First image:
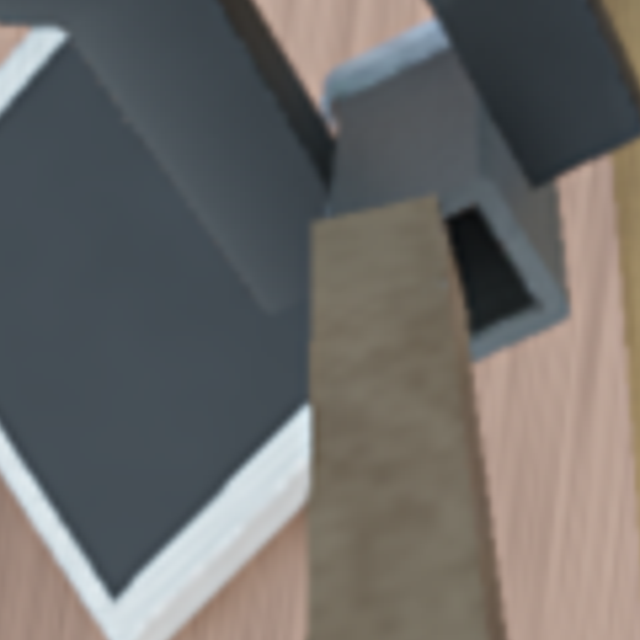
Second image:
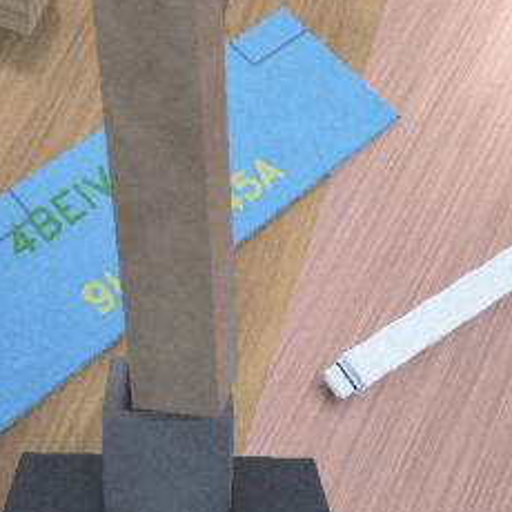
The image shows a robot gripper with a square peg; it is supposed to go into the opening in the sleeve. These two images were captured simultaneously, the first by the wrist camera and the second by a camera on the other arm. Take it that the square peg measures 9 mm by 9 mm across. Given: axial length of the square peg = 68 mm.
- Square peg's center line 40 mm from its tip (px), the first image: [409, 604]
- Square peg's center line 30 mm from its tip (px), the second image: [166, 104]
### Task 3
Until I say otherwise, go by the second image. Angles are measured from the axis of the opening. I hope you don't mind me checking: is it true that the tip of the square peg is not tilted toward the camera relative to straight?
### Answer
Yes
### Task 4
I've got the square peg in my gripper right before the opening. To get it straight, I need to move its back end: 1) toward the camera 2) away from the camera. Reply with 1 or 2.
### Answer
2
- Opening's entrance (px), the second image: [168, 386]
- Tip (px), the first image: [389, 263]
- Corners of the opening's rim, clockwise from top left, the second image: [126, 365], [210, 366], [214, 410], [121, 409]
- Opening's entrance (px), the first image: [448, 285]
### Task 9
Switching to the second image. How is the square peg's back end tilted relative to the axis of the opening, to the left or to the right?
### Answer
Left
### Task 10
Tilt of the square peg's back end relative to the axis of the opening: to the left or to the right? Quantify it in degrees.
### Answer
Left, 5 degrees
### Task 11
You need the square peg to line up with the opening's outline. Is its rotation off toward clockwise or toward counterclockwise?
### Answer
It's off toward clockwise.
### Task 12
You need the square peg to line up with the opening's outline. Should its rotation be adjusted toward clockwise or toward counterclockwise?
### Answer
It should be adjusted toward counterclockwise.
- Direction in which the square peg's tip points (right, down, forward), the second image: [0.08, 0.93, 0.36]
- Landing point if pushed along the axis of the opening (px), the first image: [390, 243]
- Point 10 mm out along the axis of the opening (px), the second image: [169, 303]
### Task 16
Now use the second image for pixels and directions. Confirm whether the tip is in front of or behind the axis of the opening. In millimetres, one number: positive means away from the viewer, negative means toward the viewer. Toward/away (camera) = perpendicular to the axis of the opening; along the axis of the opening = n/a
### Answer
-5.1
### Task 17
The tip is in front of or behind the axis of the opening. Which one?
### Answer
In front
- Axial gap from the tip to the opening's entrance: 2.7 mm
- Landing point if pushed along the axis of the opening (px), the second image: [187, 411]
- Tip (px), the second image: [187, 388]
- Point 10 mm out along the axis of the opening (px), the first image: [449, 363]
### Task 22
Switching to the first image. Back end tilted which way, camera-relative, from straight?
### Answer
Toward the camera.
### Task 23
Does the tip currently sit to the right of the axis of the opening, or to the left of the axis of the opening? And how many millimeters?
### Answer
Left, 4.3 mm
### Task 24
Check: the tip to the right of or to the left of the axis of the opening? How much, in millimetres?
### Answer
Left, 4.3 mm
